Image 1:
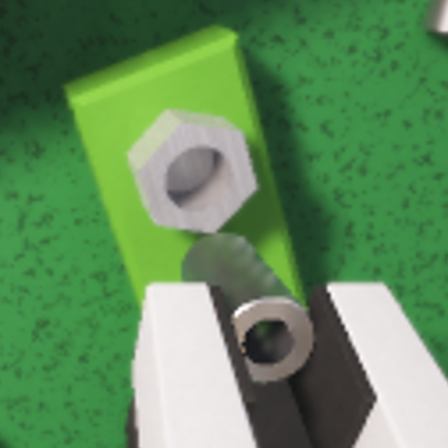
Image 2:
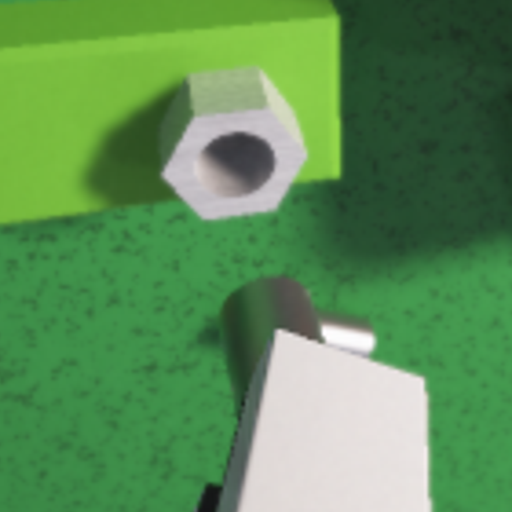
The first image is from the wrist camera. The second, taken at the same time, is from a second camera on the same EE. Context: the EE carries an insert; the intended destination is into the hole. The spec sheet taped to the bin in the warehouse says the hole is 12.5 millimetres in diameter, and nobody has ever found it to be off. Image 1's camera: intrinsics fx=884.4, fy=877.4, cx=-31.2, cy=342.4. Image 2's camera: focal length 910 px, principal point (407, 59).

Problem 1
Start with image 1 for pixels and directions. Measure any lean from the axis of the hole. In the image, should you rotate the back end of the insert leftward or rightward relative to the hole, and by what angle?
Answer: Rightward, 2.8°
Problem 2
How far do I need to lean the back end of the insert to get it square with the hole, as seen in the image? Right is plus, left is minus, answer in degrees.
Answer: 2.8°
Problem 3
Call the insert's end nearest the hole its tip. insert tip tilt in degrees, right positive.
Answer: 2.8
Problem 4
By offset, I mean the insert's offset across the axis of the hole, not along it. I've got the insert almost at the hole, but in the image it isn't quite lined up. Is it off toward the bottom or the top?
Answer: bottom
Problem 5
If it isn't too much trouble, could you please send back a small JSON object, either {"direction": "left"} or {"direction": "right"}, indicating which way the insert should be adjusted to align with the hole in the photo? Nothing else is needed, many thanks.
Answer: {"direction": "right"}
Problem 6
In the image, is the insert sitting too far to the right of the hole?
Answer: No
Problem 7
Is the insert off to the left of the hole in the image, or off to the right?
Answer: It's off to the left.
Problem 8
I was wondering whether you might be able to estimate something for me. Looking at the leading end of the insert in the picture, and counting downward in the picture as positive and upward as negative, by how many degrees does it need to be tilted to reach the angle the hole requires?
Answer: -2.0°
